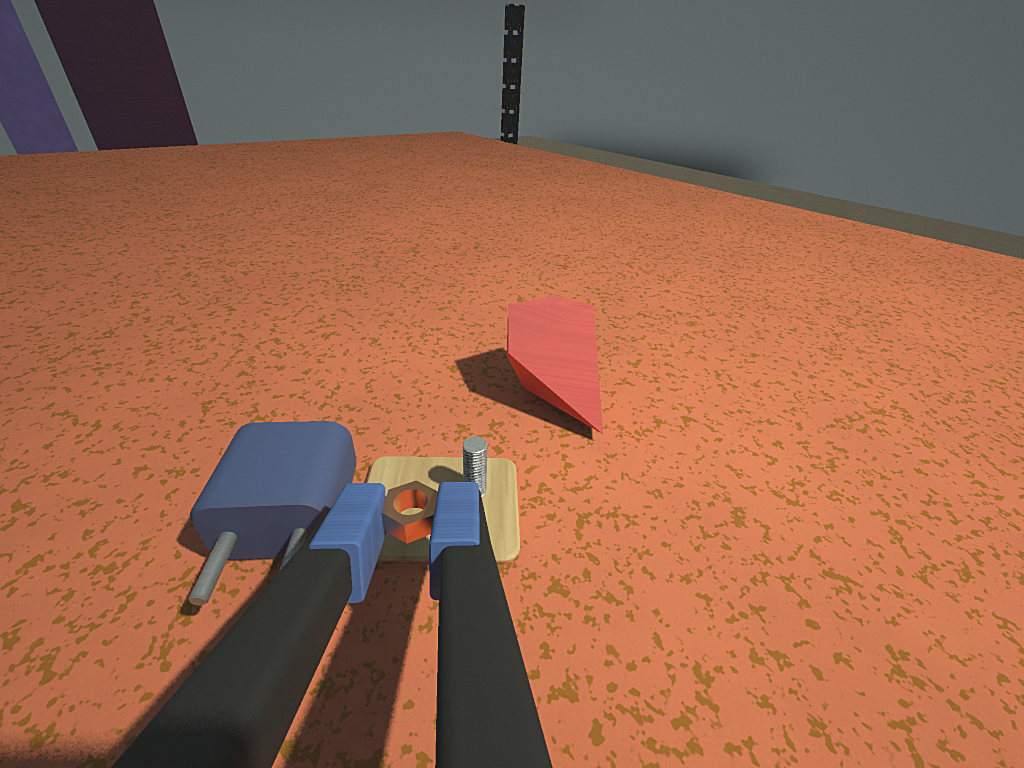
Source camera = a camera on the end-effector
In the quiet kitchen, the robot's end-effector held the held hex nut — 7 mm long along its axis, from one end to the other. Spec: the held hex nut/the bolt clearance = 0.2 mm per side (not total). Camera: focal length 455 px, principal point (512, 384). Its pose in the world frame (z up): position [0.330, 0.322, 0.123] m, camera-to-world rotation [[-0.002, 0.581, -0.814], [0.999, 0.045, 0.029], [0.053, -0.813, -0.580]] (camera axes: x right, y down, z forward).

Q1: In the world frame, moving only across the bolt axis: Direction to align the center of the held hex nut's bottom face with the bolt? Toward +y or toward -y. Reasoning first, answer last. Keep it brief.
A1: Move to the right ≈ 18.3 mm, along [-0.15, 0.99, 0.00]
Move away from the viewer ≈ 28.6 mm, along [-0.99, -0.15, 0.00]
y: 18.3 × 0.99 + 28.6 × -0.15 = 13.8 mm
Final answer: +y
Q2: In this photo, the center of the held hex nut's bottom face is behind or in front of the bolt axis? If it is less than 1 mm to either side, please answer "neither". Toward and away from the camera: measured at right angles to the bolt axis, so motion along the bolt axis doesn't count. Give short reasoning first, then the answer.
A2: Lower end at (412, 520), bolt at (475, 443)
Gap along the axis ≈ 1.6 mm
Pushed straight on, it lands at (413, 524)
Its miss has a component of 75.0 px toward the viewer
Scale that way ≈ 2.62 px/mm
Offset = 75.0 / 2.62 = 28.6 mm
Final answer: in front
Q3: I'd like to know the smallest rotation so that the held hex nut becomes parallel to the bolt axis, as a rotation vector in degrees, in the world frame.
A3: [0, 3, 0]
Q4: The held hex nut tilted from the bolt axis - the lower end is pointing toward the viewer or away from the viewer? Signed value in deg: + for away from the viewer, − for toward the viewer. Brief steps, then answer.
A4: Lower end at (412, 520)
10 mm back along its center line: (409, 492)
If it were straight, that would be at (409, 494)
The difference has a component of 1.5 px away from the viewer
At about 3.18 px/mm, that's 1.5 / 3.18 = 0.5 mm
Its tail end leans asin(0.5 / 10) = 3° that way, so its lower end points toward the viewer
Final answer: -3
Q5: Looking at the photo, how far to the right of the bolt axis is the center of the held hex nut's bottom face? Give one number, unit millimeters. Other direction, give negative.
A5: -18.3
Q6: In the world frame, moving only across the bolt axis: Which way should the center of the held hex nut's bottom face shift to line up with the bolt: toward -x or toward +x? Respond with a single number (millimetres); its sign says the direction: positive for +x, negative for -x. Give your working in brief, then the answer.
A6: Move to the right ≈ 18.3 mm, along [-0.15, 0.99, 0.00]
Move away from the viewer ≈ 28.6 mm, along [-0.99, -0.15, 0.00]
x: 18.3 × -0.15 + 28.6 × -0.99 = -31.1 mm
Final answer: -31.1
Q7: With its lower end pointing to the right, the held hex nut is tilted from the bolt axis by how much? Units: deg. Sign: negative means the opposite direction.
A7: 0
